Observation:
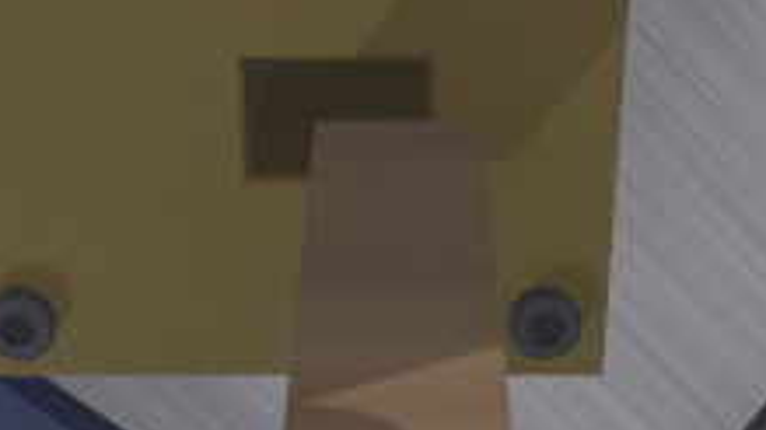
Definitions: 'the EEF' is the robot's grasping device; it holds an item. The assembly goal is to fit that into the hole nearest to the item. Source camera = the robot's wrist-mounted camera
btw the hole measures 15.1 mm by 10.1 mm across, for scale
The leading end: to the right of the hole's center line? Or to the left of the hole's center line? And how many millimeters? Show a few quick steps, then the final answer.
Leading end at (397, 167), hole at (337, 119)
Gap along the axis ≈ 2.5 mm
Pushed straight in, it lands at (397, 156)
Its miss has a component of 61.1 px right
Scale that way ≈ 12.12 px/mm
Offset = 61.1 / 12.12 = 5.0 mm
Answer: 5.0 mm right
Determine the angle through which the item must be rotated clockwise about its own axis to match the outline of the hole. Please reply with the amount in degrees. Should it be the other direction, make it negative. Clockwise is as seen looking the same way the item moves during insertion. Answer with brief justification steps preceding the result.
Across its leading end, its midline runs from (316, 167) to (478, 167)
Matched to the hole, that would run from (316, 167) to (478, 167)
So it's rolled about 0°
Answer: 0
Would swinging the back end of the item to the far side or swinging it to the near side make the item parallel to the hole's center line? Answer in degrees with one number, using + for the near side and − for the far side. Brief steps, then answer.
Leading end at (397, 167)
30 mm back along its center line: (397, 338)
If it were straight, that would be at (399, 327)
The difference has a component of 10.2 px to the far side
At about 13.36 px/mm, that's 10.2 / 13.36 = 0.8 mm
Its back end leans asin(0.8 / 30) = 2° that way, so its leading end points to the near side
Answer: 2
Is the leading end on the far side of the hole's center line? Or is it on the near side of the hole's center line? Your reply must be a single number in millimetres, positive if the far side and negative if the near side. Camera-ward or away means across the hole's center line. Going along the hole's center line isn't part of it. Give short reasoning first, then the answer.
Leading end at (397, 167), hole at (337, 119)
Gap along the axis ≈ 2.5 mm
Pushed straight in, it lands at (397, 156)
Its miss has a component of 33.9 px to the far side
Scale that way ≈ 11.72 px/mm
Offset = 33.9 / 11.72 = 2.9 mm
Answer: 2.9
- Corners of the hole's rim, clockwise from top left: (242, 59), (430, 58), (429, 178), (248, 178)
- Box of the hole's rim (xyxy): [242, 58, 430, 178]
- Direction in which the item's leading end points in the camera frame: [0.00, -0.57, 0.82]
